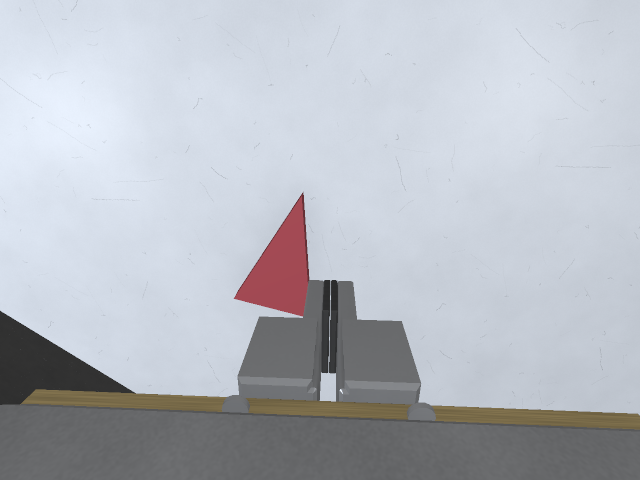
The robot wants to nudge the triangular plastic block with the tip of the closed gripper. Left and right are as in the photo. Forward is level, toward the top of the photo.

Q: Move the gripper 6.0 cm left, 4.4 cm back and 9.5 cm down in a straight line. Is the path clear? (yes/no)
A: yes
